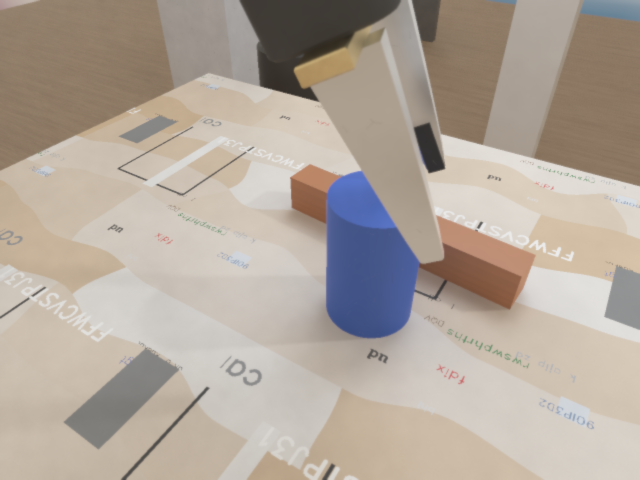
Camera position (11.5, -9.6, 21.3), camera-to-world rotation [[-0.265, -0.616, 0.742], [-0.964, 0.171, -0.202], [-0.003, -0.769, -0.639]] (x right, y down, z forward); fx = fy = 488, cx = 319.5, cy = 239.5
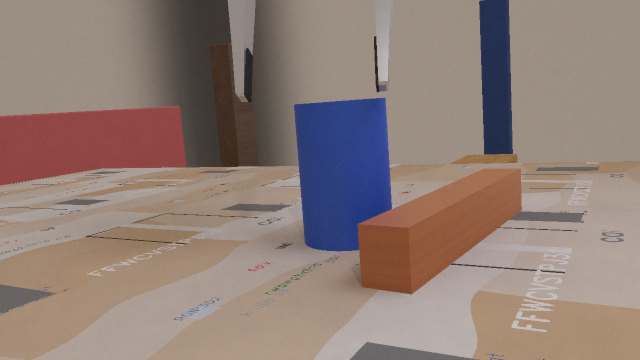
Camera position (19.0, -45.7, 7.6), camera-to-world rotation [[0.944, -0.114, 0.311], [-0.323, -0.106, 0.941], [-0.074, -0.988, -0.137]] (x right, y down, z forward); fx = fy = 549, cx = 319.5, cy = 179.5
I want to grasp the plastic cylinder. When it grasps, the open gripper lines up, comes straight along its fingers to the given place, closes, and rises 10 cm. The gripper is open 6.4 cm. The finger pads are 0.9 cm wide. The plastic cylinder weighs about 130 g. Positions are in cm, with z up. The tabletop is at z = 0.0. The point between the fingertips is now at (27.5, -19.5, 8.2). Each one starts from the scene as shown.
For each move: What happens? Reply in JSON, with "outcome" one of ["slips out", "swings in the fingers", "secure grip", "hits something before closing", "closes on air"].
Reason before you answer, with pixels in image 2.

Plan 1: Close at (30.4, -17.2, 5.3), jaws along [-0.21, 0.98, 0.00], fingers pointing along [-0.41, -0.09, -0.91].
Open fingertips: (322, 143) and (387, 146)
Their height above the table: 5.3 cm
Way in: clear.
The fingers overlap it by 2.9 cm from their tips.
Width at the pads: 4.8 cm
Once gripped, the pads press on it about 10° from head-on.
Weight: about 130 g
Center of mass: (344, 171)
The pads can hold that.
Answer: {"outcome": "secure grip"}

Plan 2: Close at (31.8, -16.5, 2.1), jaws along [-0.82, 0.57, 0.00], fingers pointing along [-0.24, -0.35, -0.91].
Open fingertips: (321, 196) and (429, 194)
Their height above the table: 2.1 cm
Way in: clear.
The fingers overlap it by 1.9 cm from their tips.
They meet a corner or a slope.
That's too steep for friction to hold.
Answer: {"outcome": "slips out"}

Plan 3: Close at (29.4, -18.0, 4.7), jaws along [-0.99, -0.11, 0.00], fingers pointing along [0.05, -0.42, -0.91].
Open fingertips: (286, 164) and (391, 151)
Their height above the table: 4.7 cm
Way in: clear.
The fingers overlap it by 3.6 cm from their tips.
Width at the pads: 4.9 cm
Once gripped, the pads press on it head-on.
Weight: about 130 g
Center of mass: (344, 171)
The pads can hold that.
Answer: {"outcome": "secure grip"}

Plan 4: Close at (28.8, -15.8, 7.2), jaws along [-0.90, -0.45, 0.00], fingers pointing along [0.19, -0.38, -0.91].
Open fingertips: (271, 115) and (351, 108)
Their height above the table: 7.2 cm
Way in: clear.
The fingers overlap it by 0.7 cm from their tips.
They meet a corner or a slope.
That's too steep for friction to hold.
Answer: {"outcome": "slips out"}

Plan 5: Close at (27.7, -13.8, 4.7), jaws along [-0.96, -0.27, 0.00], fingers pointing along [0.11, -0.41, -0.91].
Open fingertips: (241, 161) and (332, 149)
Their height above the table: 4.7 cm
Way in: clear.
Between the pads: nothing. They close 1.4 cm to the side of it.
Answer: {"outcome": "closes on air"}
